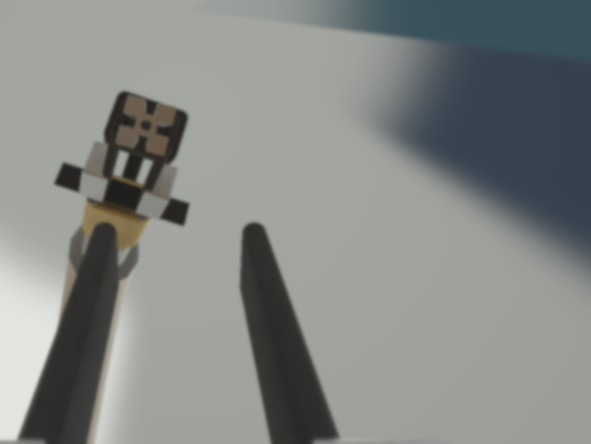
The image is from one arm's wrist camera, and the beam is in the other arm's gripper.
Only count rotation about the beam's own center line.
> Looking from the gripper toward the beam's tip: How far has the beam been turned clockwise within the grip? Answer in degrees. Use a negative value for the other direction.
4

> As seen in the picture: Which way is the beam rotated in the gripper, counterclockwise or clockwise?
Counterclockwise

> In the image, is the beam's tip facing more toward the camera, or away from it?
Toward
